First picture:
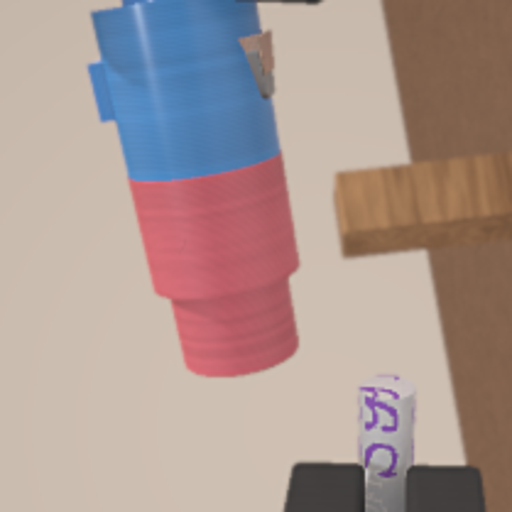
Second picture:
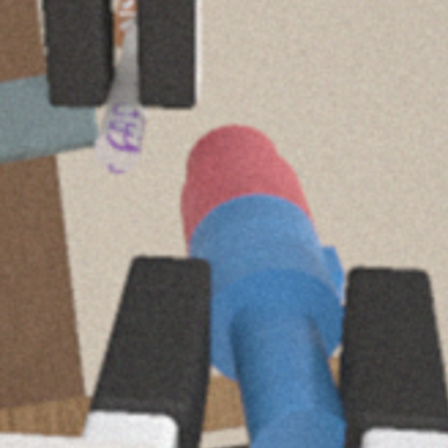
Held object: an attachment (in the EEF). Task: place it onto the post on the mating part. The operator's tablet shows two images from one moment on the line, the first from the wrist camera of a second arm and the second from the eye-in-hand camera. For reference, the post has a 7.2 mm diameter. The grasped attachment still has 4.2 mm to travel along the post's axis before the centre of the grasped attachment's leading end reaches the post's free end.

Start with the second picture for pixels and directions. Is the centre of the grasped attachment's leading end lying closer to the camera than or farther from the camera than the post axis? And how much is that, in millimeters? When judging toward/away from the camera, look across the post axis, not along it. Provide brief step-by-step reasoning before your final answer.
The second picture: leading end at (232, 166), post at (116, 152)
The first picture: leading end at (242, 354), post at (387, 387)
Let g be the gap along the axis, d the offset away from the second picture's camera, and s the offset to the right in the second picture
s ≈ 18.2 mm
In the second picture it looks -2.1 mm out along the axis: 0.47 g + 0.88 d - 0.1 s = -2.1
In the first picture it looks 3.8 mm out along the axis: 0.91 g + 0.41 d + 0.06 s = 3.8
Solving: g = 4.1 mm, d = -2.5 mm
Final answer: Closer, 2.5 mm
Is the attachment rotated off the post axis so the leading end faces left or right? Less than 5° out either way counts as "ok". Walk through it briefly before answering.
Leading end at (232, 166)
50 mm back along its center line: (283, 375)
If it were straight, that would be at (227, 372)
The difference has a component of 56.7 px right
At about 8.71 px/mm, that's 56.7 / 8.71 = 6.5 mm
Its back end leans asin(6.5 / 50) = 7° that way, so its leading end points left
Final answer: Left
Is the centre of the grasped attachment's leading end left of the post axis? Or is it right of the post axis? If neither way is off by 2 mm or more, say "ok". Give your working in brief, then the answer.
Leading end at (232, 166), post at (116, 152)
Gap along the axis ≈ 4.2 mm
Pushed straight on, it lands at (232, 154)
Its miss has a component of 115.1 px right
Scale that way ≈ 6.31 px/mm
Offset = 115.1 / 6.31 = 18.2 mm
Final answer: Right
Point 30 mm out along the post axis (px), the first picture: (391, 145)
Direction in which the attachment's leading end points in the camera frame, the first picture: [0.15, 0.89, 0.43]
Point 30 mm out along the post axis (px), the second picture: (93, 255)
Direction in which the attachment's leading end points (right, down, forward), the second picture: [-0.10, -0.54, 0.84]
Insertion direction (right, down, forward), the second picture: [0.03, -0.53, 0.85]
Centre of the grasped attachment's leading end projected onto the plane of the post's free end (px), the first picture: (244, 384)
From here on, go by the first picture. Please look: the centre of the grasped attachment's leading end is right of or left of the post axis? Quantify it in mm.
Left, 18.3 mm
